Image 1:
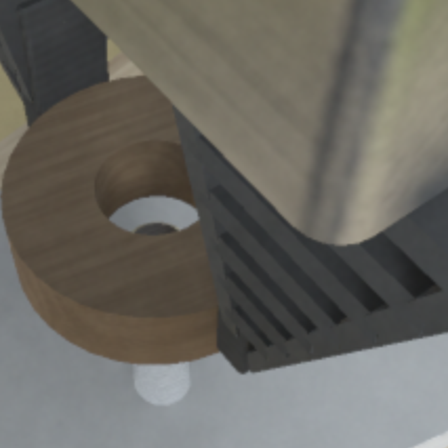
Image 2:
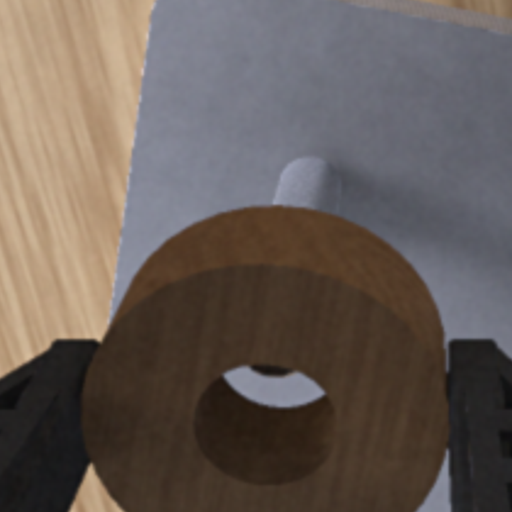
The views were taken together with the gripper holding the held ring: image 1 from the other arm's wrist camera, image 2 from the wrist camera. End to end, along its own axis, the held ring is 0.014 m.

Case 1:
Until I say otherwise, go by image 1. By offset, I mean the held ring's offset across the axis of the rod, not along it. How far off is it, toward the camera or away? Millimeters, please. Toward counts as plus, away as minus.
-1.1 mm
